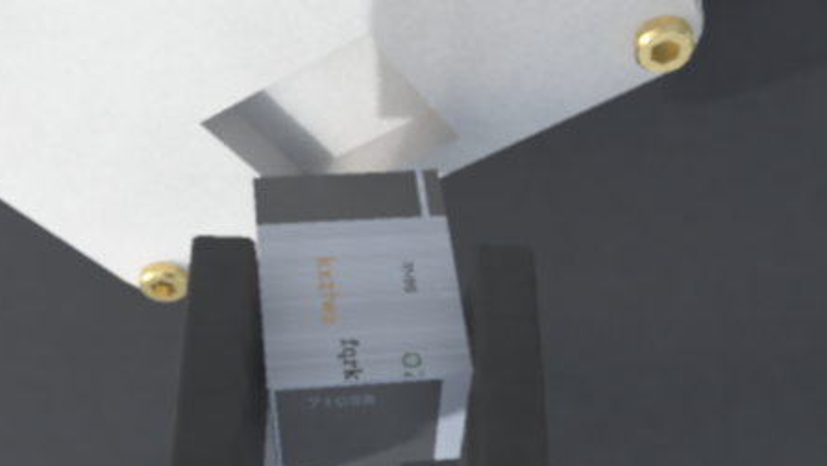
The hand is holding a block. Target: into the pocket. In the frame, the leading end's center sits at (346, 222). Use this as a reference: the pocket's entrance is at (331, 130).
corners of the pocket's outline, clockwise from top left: (198, 123), (365, 32), (460, 138), (303, 212)
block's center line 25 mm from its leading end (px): (366, 391)
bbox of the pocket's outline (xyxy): [198, 32, 460, 212]
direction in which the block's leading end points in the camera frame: [-0.14, -0.87, 0.48]
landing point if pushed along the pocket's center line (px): (344, 149)
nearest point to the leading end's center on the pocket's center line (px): (332, 205)
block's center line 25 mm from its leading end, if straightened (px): (350, 399)

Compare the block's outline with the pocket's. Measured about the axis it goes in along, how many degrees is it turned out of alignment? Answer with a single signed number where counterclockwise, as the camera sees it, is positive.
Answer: -36.2 degrees

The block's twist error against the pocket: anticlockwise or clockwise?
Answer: The twist error is clockwise.

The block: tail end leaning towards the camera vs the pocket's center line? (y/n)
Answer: yes

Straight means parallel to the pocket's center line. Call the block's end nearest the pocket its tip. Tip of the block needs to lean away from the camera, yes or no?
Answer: No

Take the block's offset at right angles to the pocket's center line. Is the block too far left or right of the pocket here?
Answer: right

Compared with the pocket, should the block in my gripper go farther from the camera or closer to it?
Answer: It should go closer to the camera.

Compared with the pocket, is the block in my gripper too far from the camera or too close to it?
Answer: It's too far from the camera.

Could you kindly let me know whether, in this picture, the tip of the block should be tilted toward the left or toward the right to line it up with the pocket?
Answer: The tip should be tilted toward the right.

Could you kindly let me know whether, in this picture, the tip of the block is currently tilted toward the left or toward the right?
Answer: The tip is tilted toward the left.
